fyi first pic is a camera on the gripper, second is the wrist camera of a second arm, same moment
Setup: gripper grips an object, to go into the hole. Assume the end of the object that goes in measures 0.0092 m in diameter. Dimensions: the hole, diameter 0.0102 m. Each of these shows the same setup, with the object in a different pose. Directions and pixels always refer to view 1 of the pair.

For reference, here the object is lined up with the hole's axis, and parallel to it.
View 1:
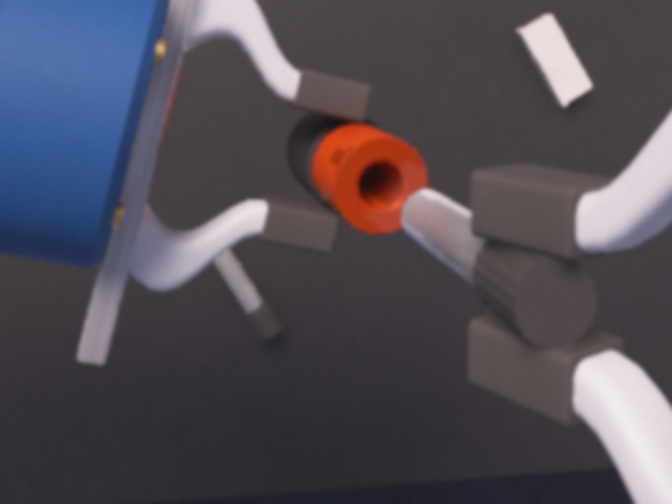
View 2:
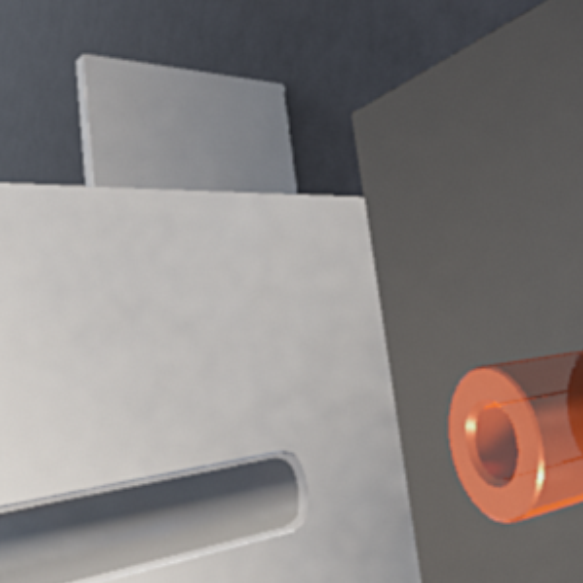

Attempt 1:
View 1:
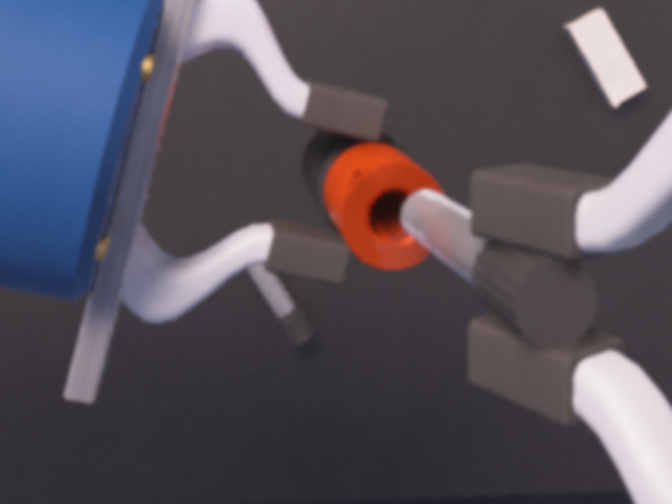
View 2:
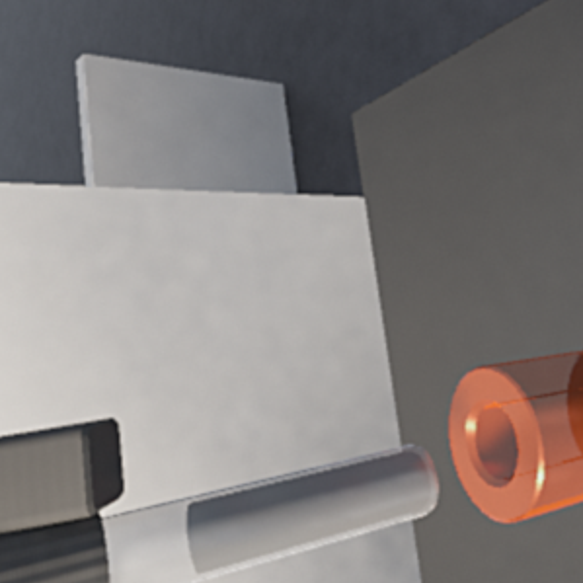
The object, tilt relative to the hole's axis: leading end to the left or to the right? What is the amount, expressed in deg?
left, 4°

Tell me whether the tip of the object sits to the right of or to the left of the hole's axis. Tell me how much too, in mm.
right, 3.3 mm

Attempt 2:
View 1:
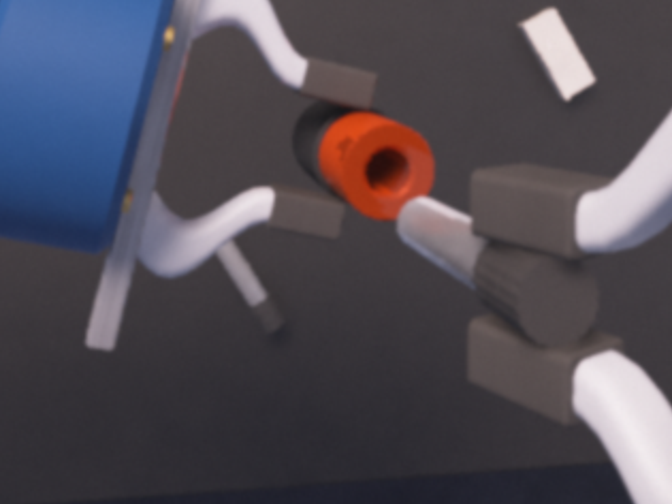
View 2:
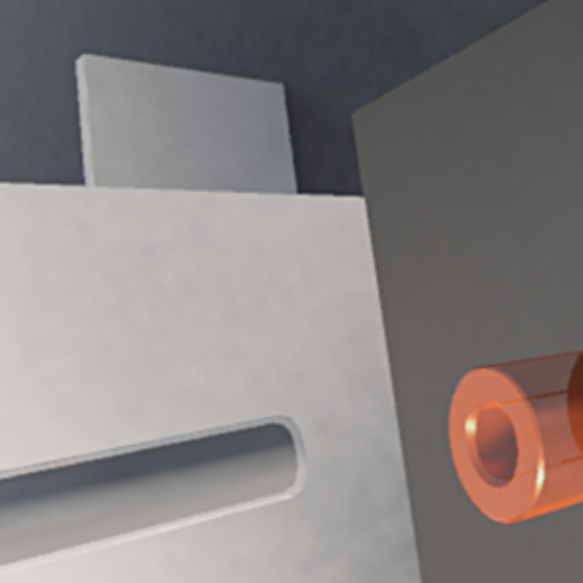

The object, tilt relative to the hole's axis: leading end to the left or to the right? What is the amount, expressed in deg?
left, 1°

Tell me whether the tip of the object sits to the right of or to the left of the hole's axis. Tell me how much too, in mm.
left, 2.5 mm
